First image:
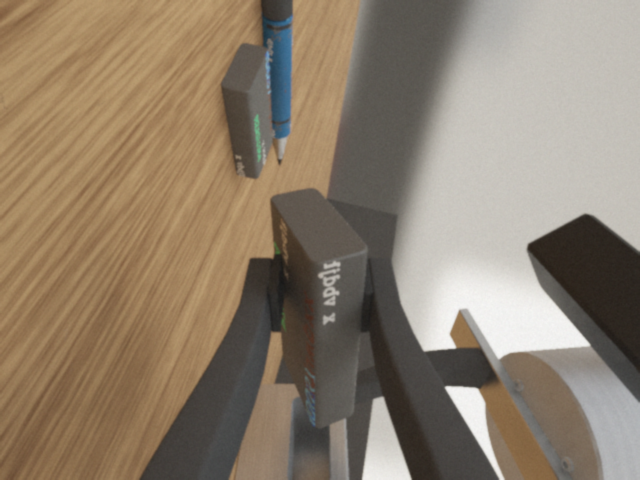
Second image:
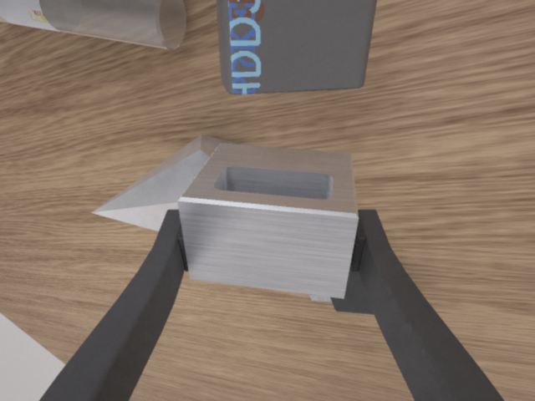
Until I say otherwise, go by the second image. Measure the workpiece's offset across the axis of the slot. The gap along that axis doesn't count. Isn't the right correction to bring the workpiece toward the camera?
No
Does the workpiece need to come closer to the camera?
No.
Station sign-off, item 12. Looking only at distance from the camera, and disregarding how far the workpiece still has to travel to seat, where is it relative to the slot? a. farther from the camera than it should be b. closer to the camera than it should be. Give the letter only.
b
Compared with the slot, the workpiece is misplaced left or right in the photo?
Right
